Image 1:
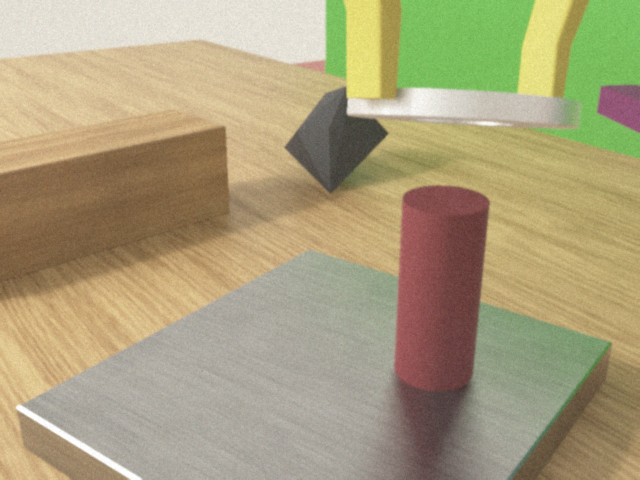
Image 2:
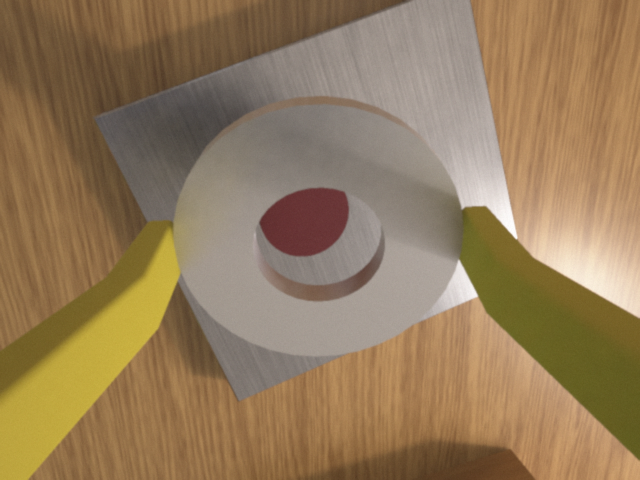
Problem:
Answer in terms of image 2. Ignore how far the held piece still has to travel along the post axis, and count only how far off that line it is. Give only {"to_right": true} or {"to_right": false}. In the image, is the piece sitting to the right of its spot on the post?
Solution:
{"to_right": false}
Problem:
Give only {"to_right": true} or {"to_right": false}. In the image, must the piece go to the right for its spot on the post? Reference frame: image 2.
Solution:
{"to_right": true}
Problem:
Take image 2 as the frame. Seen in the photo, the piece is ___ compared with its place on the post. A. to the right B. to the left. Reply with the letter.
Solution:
B
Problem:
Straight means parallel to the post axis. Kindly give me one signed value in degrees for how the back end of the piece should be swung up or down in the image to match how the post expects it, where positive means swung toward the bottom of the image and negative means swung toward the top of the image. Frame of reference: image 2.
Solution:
-11°
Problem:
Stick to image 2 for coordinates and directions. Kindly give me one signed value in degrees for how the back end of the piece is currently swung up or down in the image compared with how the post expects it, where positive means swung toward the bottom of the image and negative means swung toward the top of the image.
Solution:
+11°
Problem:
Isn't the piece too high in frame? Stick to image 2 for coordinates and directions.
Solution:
Yes
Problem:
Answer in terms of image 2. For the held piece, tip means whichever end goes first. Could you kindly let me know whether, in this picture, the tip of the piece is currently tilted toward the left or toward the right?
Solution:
The tip is tilted toward the right.
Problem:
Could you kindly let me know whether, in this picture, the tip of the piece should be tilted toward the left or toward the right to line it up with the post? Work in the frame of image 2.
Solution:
The tip should be tilted toward the left.
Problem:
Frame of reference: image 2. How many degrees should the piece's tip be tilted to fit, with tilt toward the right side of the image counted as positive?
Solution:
-11°
